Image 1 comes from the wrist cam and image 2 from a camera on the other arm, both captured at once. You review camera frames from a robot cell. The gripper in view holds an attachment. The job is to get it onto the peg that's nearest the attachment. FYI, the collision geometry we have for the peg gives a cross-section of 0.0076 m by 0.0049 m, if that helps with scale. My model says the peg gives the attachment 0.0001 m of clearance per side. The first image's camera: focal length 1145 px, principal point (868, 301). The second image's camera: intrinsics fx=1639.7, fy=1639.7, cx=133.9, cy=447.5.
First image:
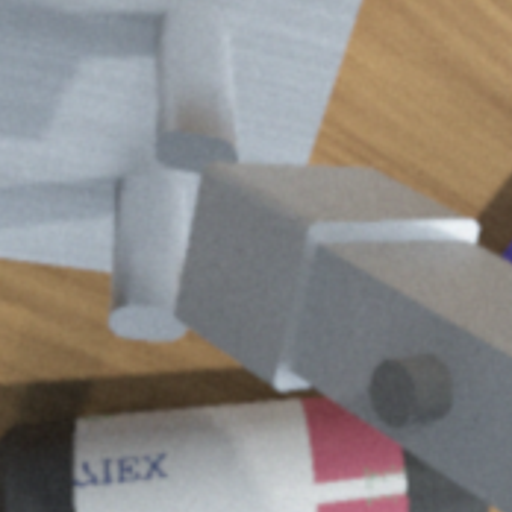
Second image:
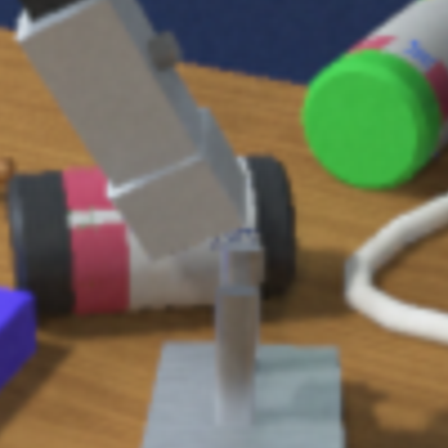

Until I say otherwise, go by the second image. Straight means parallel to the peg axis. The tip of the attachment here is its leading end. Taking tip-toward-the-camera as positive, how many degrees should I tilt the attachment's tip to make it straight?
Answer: 17 degrees

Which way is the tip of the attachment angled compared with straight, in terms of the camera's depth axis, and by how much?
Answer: Away from the camera, 17°

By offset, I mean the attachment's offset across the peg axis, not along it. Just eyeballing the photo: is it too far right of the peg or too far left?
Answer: It's too far left.

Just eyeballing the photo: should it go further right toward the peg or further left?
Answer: It should go further right.

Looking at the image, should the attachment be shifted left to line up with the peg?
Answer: No

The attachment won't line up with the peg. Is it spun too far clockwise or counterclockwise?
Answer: It's spun 2° too far clockwise.

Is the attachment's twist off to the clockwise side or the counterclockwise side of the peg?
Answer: clockwise

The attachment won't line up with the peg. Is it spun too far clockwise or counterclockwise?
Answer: It's spun 2° too far clockwise.

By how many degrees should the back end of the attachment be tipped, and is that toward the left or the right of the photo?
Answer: 27°, toward the right.
